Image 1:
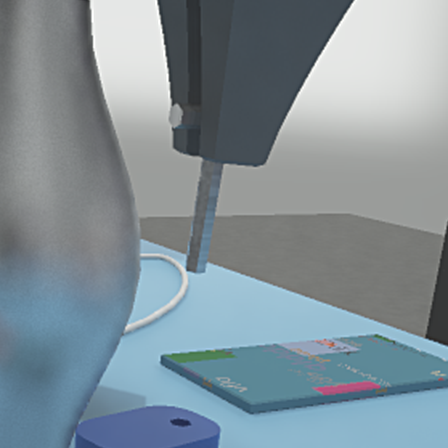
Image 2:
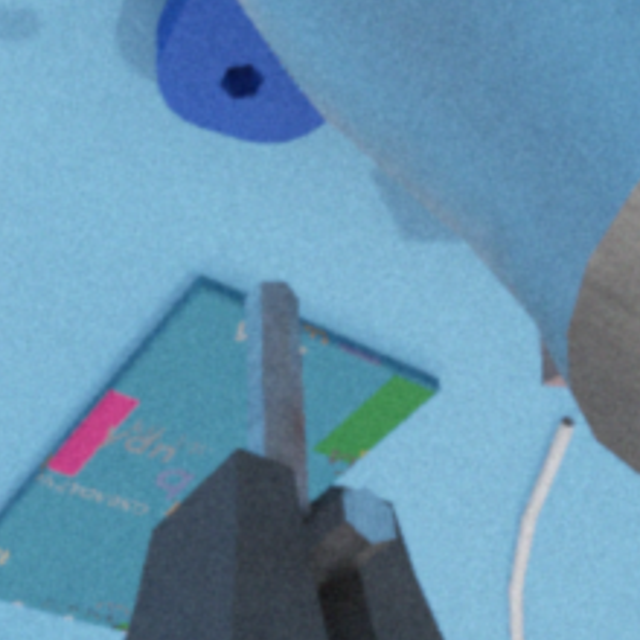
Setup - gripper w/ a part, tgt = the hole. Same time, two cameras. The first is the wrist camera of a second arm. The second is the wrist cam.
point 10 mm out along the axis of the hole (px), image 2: [247, 125]
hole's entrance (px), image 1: [180, 422]
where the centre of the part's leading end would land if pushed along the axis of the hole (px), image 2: [243, 77]

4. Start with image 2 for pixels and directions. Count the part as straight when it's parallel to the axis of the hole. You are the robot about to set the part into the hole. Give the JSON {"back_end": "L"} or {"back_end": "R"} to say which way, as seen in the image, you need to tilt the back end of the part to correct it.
{"back_end": "R"}

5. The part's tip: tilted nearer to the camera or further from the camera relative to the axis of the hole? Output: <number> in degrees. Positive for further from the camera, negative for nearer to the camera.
2
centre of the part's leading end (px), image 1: [194, 271]
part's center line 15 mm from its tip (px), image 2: [275, 397]
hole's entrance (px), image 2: [241, 81]
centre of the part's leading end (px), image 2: [272, 295]
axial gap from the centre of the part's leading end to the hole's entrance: 42 mm
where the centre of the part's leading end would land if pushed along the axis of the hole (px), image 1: [178, 423]
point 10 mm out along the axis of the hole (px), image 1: [184, 387]
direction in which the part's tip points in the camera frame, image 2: [-0.05, -0.79, 0.61]

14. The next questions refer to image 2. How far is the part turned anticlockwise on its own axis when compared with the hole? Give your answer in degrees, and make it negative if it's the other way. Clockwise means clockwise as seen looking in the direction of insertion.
-8

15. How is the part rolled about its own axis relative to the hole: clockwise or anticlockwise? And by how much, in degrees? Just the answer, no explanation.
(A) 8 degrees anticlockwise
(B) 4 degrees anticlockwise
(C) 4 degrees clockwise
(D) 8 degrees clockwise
D
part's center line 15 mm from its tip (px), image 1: [204, 213]
